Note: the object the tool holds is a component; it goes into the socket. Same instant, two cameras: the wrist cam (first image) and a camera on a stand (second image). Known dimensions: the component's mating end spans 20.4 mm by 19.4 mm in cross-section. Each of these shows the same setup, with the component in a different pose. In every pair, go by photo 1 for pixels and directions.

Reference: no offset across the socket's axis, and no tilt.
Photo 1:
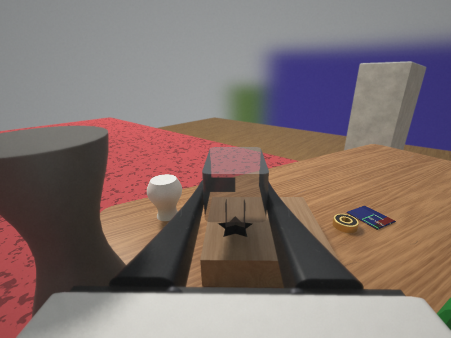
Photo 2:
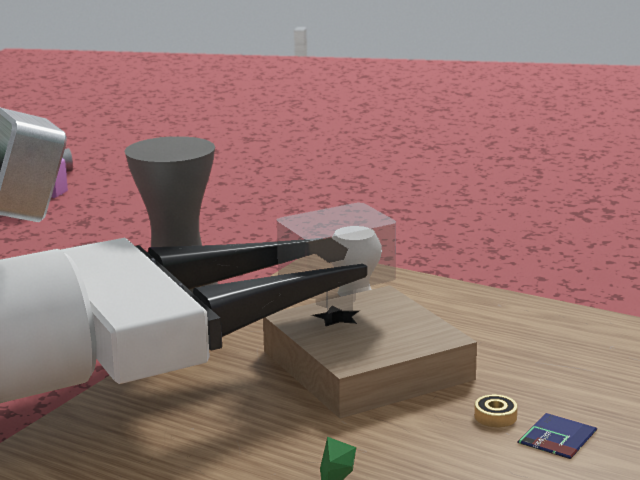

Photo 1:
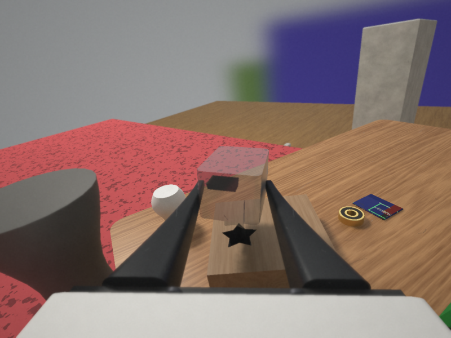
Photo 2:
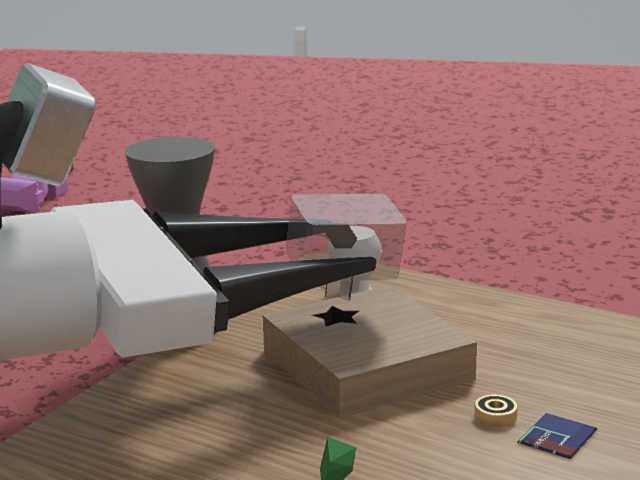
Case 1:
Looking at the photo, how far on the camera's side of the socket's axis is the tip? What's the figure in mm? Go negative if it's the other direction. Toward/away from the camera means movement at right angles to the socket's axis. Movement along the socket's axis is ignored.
-1

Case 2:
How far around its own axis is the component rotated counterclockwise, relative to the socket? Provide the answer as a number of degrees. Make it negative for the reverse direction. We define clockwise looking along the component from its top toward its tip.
-13

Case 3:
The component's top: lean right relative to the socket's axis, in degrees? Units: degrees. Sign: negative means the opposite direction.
7

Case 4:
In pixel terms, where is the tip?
(236, 220)

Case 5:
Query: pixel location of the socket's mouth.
(239, 235)

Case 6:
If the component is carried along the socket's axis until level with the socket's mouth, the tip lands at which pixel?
(238, 234)

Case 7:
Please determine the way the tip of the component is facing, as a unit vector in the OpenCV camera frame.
[0.01, 0.93, 0.37]

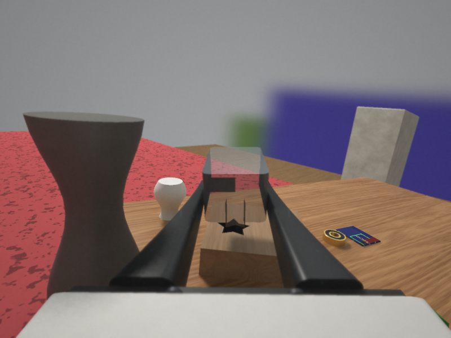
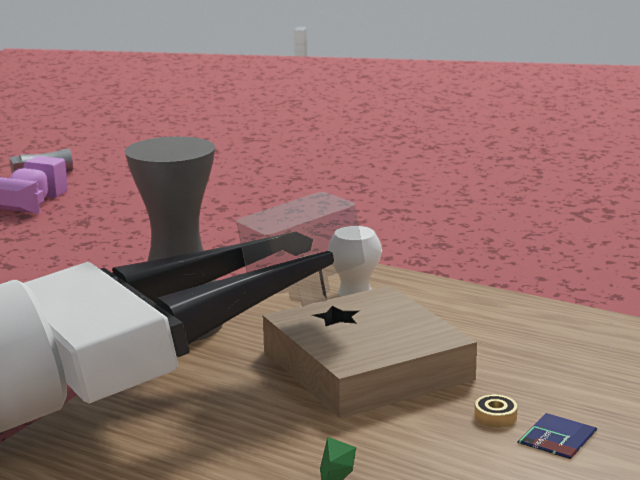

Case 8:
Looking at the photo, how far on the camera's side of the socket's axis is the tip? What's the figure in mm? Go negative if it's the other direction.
14

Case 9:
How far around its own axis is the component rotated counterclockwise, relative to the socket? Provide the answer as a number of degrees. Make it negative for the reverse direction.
1

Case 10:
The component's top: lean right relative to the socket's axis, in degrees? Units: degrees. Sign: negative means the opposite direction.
-5

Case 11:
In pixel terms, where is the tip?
(235, 220)

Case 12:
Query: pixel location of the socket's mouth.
(233, 226)

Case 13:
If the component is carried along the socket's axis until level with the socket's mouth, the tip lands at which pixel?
(233, 236)

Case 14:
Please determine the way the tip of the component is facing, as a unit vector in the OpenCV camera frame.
[0.01, 0.93, 0.37]

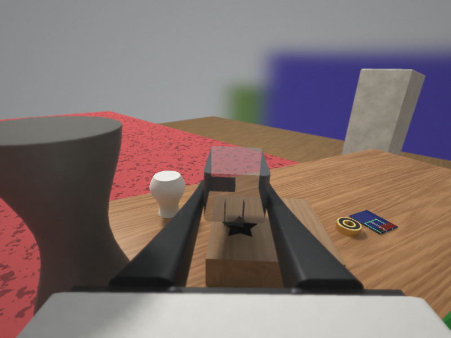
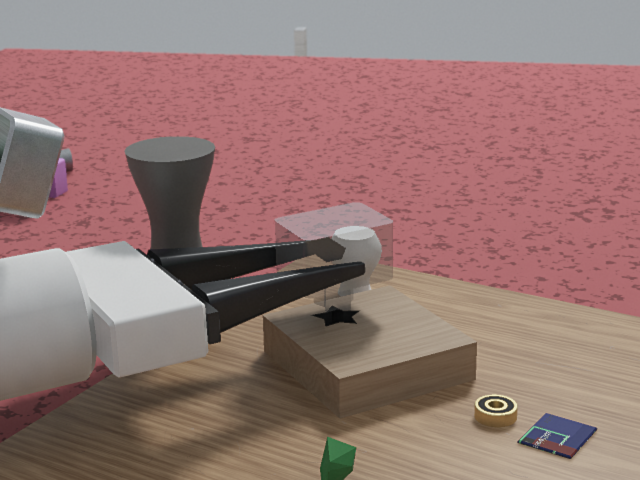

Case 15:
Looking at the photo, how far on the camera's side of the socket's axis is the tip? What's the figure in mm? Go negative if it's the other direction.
-1

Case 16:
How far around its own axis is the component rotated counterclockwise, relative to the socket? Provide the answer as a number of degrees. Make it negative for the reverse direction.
0

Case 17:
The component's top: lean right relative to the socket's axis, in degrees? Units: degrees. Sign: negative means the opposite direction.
0

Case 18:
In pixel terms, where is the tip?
(233, 220)

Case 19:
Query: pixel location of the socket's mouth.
(239, 226)

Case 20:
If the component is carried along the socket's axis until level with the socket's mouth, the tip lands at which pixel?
(233, 224)

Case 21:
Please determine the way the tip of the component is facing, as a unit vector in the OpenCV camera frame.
[-0.04, 0.93, 0.38]
